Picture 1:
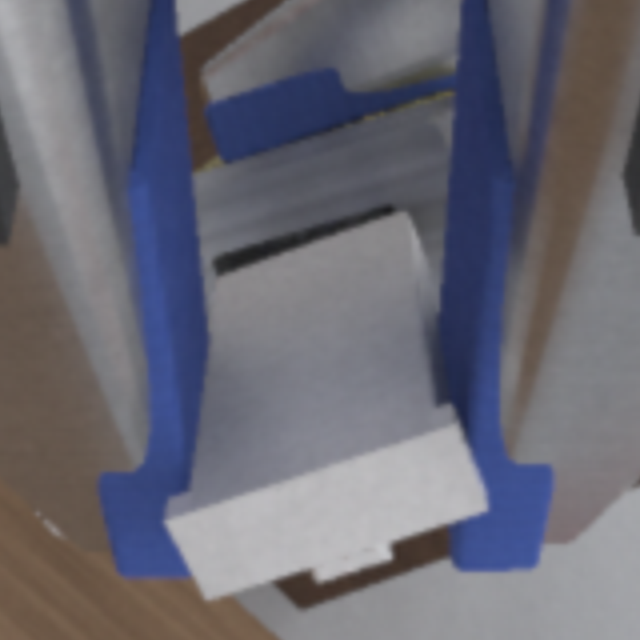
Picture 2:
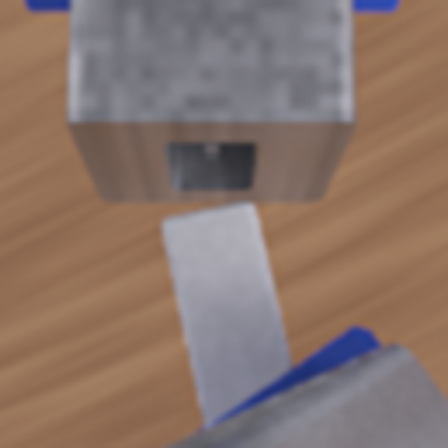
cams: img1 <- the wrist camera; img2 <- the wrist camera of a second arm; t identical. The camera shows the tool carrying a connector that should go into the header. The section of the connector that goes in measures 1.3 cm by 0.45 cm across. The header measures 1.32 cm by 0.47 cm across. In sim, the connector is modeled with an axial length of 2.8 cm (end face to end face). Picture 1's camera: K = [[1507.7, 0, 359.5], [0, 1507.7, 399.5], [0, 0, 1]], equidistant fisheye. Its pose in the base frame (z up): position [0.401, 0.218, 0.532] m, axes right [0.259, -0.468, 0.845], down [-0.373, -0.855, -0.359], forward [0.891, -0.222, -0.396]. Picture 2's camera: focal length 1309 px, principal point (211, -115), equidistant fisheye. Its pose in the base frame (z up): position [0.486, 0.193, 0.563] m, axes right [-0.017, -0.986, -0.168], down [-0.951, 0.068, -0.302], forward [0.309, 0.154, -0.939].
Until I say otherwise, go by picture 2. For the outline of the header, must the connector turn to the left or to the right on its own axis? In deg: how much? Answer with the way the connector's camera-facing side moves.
right, 1°
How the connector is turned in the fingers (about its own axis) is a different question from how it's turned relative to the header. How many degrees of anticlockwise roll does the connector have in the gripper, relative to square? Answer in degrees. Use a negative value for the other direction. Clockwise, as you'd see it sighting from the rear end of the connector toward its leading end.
20
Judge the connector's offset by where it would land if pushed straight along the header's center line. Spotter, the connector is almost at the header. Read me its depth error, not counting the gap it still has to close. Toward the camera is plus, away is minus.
+1.7 mm
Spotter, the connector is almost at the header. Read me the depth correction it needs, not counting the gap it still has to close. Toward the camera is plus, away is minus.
-1.7 mm
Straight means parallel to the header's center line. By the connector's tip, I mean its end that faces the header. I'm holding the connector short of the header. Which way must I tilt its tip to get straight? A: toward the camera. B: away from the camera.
A
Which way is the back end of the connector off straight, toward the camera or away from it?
Toward the camera, by 8°.
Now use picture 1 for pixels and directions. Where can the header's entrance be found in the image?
(311, 263)
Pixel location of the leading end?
(322, 272)
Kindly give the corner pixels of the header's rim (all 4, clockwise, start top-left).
(210, 257), (394, 202), (416, 269), (233, 321)
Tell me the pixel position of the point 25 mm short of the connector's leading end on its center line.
(325, 479)
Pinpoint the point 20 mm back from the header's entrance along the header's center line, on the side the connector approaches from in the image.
(237, 355)
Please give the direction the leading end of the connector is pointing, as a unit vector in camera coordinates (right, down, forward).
[-0.03, -0.48, 0.88]
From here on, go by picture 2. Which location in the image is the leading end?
(211, 244)
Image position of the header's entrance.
(211, 168)
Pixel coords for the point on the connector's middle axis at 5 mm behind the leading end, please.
(231, 335)
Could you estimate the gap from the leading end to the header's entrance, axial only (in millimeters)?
4.4 mm
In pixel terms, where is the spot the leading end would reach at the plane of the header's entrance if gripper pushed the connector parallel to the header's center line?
(211, 162)
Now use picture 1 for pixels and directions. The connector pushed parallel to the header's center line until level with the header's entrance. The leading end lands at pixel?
(335, 255)
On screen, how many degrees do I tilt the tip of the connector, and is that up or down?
9°, down
